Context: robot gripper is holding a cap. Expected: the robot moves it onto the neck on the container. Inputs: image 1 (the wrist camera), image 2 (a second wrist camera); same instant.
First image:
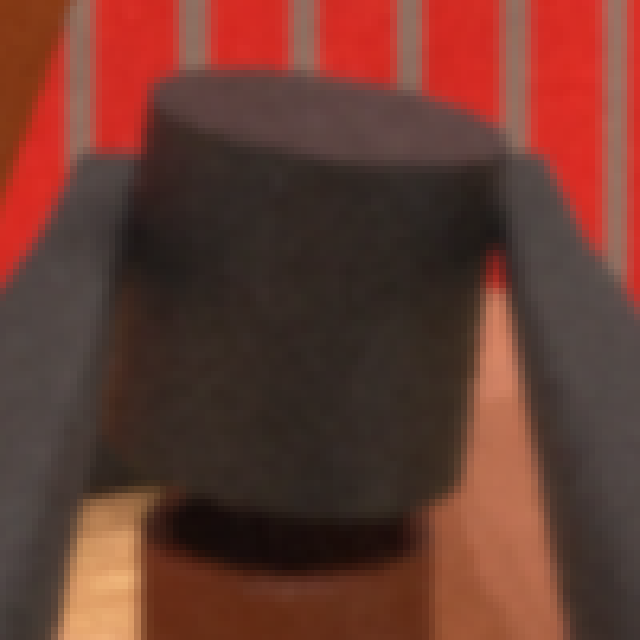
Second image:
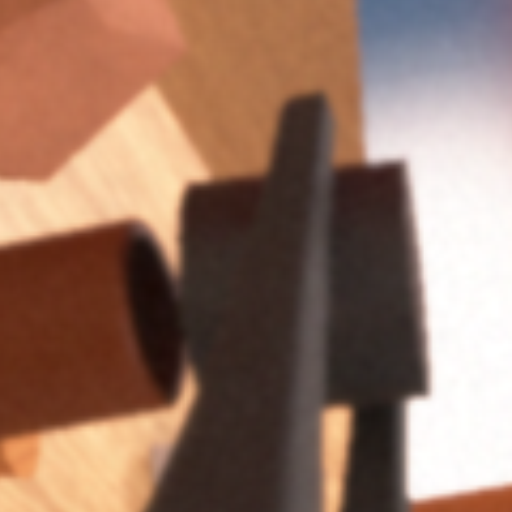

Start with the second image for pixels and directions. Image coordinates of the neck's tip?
(156, 312)
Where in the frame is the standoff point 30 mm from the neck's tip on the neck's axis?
(469, 251)
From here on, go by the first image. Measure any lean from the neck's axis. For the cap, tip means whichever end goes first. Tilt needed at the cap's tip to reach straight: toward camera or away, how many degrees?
Away, 3°
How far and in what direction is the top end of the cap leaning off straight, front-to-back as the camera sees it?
3° away from the camera
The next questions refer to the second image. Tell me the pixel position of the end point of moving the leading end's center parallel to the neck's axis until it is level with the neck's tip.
(155, 310)
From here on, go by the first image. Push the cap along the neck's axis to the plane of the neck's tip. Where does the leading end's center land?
(283, 521)
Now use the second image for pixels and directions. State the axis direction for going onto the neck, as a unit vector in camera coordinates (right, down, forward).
[-0.97, 0.19, 0.14]
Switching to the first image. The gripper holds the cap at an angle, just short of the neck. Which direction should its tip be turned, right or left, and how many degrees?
Right, 8 degrees
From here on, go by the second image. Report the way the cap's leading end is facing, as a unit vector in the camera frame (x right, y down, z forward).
[-0.99, 0.11, 0.03]
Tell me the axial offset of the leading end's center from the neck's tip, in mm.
4.4 mm
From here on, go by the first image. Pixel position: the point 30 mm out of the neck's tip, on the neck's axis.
(287, 28)
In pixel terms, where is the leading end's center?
(283, 449)
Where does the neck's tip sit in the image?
(286, 521)
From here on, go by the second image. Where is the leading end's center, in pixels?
(200, 301)
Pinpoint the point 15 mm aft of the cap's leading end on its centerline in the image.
(360, 284)
